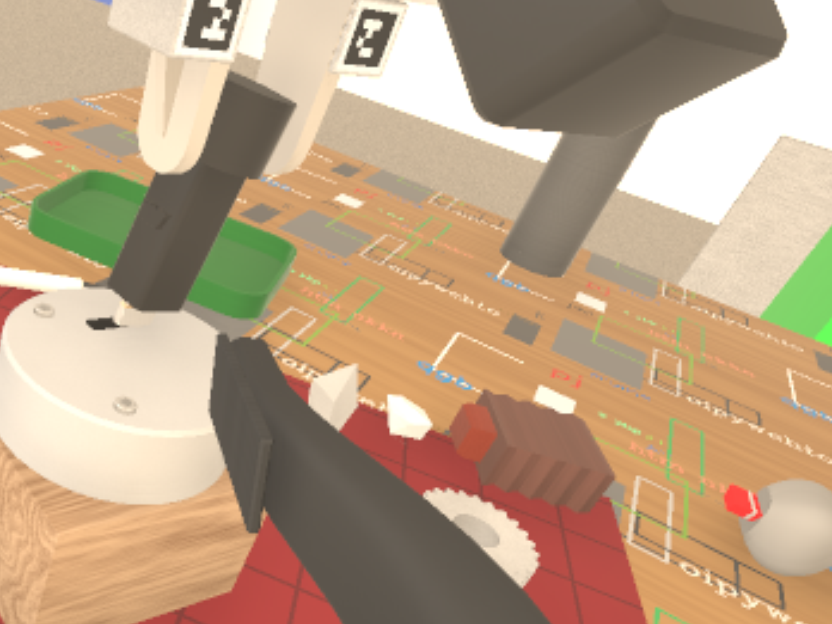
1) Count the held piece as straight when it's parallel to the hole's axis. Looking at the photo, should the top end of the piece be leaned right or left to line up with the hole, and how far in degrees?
Left, 8.5°
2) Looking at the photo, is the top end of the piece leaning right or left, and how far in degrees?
Right, 8.5°
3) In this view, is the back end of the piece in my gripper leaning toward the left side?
No
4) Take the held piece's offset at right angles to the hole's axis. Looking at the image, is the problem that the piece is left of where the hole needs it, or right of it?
It's right of it.
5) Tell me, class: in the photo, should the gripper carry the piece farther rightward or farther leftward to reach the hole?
It should carry it farther leftward.
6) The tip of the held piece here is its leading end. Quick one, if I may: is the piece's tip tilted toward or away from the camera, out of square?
Toward
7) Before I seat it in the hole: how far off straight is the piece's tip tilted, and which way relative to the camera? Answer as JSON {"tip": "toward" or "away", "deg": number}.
{"tip": "toward", "deg": 6.4}
